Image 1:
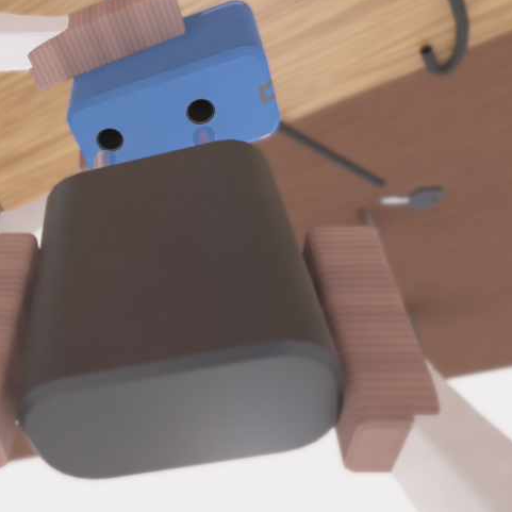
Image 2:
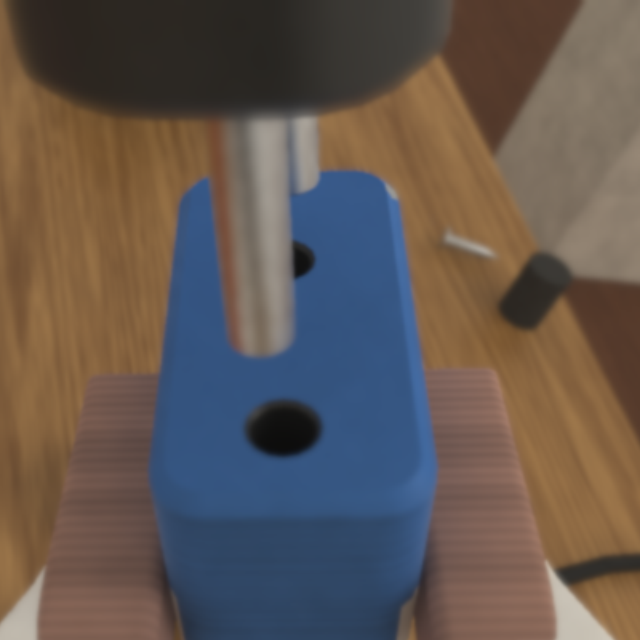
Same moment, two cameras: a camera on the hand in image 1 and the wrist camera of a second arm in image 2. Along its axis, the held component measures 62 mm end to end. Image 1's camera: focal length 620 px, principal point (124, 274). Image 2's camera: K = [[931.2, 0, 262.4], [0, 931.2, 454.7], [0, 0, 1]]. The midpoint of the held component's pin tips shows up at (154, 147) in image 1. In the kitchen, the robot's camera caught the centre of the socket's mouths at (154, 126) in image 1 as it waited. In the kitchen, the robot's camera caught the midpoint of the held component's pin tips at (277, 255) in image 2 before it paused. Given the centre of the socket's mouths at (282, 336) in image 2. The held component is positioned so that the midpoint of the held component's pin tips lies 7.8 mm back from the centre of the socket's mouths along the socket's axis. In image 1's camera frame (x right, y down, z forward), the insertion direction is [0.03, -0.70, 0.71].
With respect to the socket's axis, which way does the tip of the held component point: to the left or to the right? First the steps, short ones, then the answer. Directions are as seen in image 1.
Tip at (154, 147)
50 mm back along its center line: (172, 345)
If it were straight, that would be at (155, 357)
The difference has a component of 17.7 px to the right
At about 7.69 px/mm, that's 17.7 / 7.69 = 2.3 mm
Its back end leans asin(2.3 / 50) = 3° that way, so its tip points to the left
Answer: left

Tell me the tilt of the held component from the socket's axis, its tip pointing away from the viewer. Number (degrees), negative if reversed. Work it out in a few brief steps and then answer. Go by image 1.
Tip at (154, 147)
50 mm back along its center line: (172, 345)
If it were straight, that would be at (155, 357)
The difference has a component of 11.7 px toward the viewer
At about 4.81 px/mm, that's 11.7 / 4.81 = 2.4 mm
Its back end leans asin(2.4 / 50) = 3° that way, so its tip points away from the viewer
Answer: 3

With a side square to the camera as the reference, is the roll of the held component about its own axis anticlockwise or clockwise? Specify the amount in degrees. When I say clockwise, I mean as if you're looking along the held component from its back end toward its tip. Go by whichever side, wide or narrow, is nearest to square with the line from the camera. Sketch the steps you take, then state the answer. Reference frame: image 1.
Across its tip, its midline runs from (95, 161) to (214, 132)
Square to the camera, that would run from (93, 153) to (215, 140)
So it's rolled about 8° anticlockwise
Answer: 8° anticlockwise

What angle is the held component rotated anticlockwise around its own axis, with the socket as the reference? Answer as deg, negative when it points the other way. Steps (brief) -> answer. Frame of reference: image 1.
Across its tip, its midline runs from (95, 161) to (214, 132)
Matched to the socket, that would run from (97, 166) to (213, 127)
So it's rolled about 6° clockwise
Answer: -6

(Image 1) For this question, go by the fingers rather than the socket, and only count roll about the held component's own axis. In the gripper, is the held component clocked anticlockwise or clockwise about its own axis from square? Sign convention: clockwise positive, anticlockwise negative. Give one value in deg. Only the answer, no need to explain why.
-11
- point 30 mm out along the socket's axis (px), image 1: (154, 223)
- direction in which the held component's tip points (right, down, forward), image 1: [-0.01, -0.66, 0.75]
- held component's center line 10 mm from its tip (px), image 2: (269, 121)
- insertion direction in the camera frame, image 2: [0.03, 0.65, 0.76]
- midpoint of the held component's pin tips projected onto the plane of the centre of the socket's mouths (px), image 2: (279, 336)
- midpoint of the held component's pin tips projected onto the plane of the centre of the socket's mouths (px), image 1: (153, 125)
